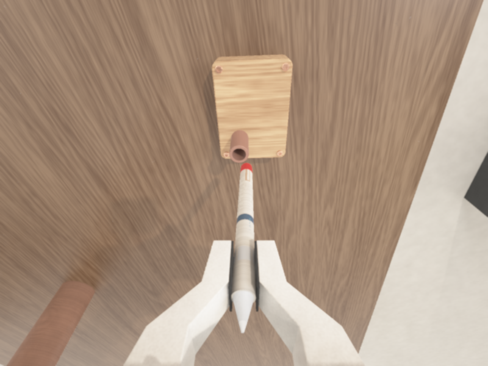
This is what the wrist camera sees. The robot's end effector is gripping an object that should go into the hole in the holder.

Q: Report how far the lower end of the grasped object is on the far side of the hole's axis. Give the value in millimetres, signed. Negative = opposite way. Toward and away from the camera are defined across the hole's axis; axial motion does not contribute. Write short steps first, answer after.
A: Leading end at (246, 167), hole at (239, 154)
Gap along the axis ≈ 9.4 mm
Pushed straight in, it lands at (246, 161)
Its miss has a component of 6.7 px further from the camera
Scale that way ≈ 1.07 px/mm
Offset = 6.7 / 1.07 = 6.3 mm
Final answer: 6.3
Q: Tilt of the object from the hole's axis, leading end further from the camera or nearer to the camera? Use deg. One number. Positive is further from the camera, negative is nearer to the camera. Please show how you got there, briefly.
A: If it were straight, the object would be seen about 32° from end-on
It's seen about 25° from end-on
Its tail end leans 32 - 25 = 7° nearer to the camera, so its leading end points further from the camera
Final answer: 7
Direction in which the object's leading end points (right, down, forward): [0.02, -0.48, 0.88]
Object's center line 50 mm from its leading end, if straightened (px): (246, 211)
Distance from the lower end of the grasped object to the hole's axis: 8.8 mm
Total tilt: 8°
